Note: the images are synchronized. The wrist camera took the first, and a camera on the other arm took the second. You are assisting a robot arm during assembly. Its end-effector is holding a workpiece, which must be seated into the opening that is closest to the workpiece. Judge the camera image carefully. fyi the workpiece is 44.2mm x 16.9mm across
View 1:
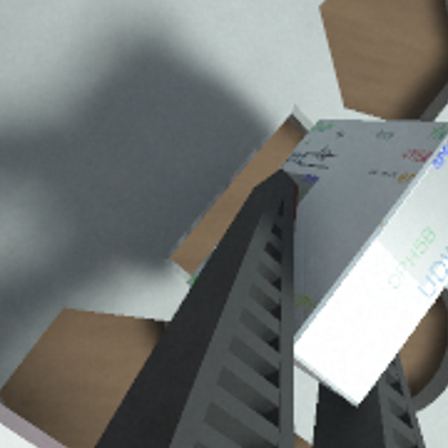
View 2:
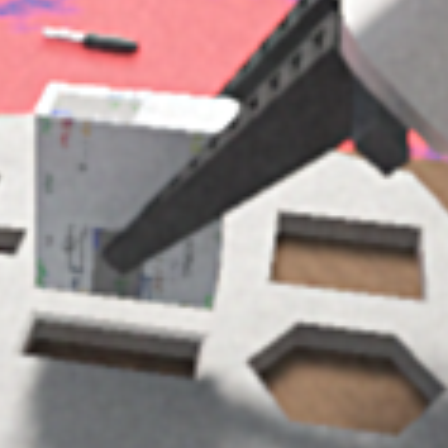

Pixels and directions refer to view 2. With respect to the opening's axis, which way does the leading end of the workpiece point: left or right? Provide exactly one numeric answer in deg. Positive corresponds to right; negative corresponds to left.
0
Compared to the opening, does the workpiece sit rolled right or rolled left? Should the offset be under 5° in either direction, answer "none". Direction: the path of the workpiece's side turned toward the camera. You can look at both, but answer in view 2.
none
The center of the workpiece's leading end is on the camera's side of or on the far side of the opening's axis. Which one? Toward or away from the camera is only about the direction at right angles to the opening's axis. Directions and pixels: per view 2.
Camera's side
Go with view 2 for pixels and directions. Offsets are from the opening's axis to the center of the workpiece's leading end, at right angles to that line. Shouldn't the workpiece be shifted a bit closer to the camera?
No
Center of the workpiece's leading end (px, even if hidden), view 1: (279, 224)
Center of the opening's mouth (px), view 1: (260, 208)
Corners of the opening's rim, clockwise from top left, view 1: (294, 112), (341, 163), (226, 305), (172, 259)
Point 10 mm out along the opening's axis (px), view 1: (277, 213)
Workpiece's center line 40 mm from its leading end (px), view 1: (385, 257)
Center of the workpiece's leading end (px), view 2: (127, 282)
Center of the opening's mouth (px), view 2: (112, 343)
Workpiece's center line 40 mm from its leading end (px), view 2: (136, 135)
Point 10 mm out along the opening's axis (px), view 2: (113, 311)
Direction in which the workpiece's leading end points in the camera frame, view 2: [-0.02, 0.84, 0.55]
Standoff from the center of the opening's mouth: 21 mm
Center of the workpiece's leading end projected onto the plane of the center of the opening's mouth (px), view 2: (124, 351)
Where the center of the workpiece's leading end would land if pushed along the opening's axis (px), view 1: (242, 212)
